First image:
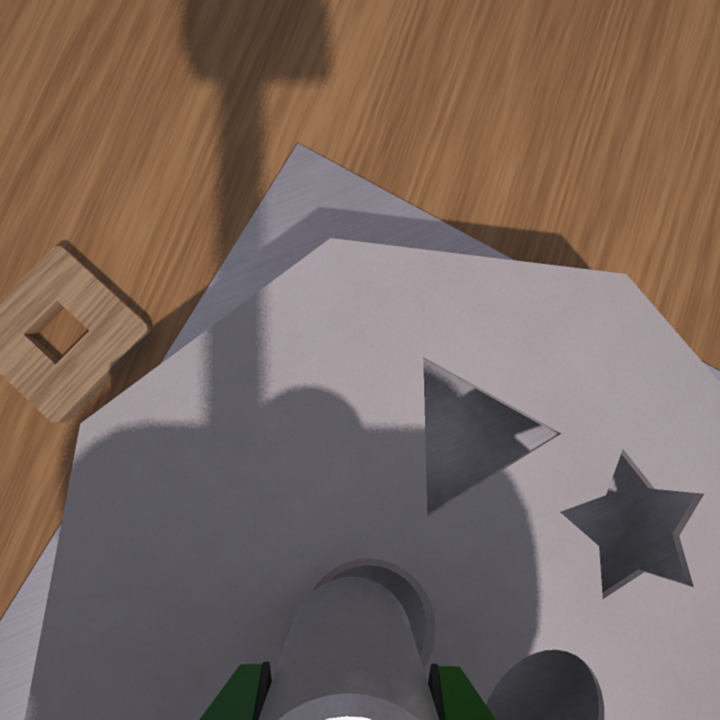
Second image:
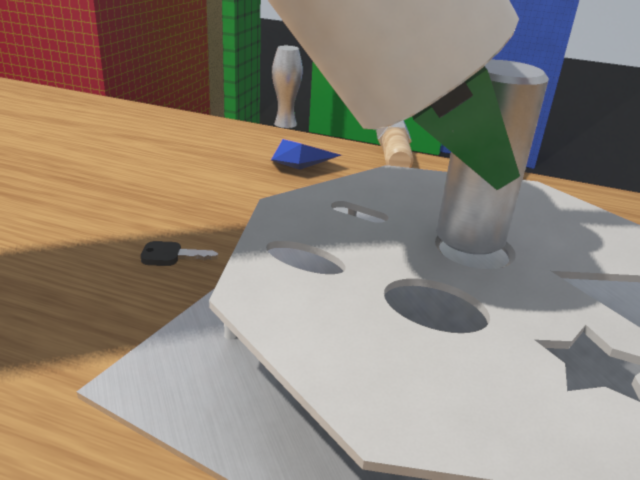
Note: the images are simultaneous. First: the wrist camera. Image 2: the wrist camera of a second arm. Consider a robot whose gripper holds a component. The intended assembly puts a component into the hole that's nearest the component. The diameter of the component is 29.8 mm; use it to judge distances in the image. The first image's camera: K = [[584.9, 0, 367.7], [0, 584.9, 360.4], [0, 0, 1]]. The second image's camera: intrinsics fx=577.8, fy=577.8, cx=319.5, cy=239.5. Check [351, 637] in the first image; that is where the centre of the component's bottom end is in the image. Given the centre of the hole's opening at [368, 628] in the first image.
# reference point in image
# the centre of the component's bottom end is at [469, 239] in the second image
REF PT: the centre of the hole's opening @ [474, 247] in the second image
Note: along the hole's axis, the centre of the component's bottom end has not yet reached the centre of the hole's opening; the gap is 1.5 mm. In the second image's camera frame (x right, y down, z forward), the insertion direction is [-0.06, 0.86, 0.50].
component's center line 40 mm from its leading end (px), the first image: [349, 708]
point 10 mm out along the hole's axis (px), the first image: [369, 641]
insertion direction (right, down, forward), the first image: [-0.02, 0.14, 0.99]
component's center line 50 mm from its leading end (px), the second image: [494, 128]
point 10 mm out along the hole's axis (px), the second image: [479, 227]
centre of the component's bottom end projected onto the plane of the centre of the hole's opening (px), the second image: [469, 242]
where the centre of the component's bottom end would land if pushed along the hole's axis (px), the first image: [351, 635]

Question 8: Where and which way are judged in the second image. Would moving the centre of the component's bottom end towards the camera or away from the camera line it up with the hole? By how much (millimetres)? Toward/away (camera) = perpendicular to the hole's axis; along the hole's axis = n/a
towards, 4 mm

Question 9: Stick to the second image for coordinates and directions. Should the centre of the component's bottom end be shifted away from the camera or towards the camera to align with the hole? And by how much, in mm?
towards, 4 mm

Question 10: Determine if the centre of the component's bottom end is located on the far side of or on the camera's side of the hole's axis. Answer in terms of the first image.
far side
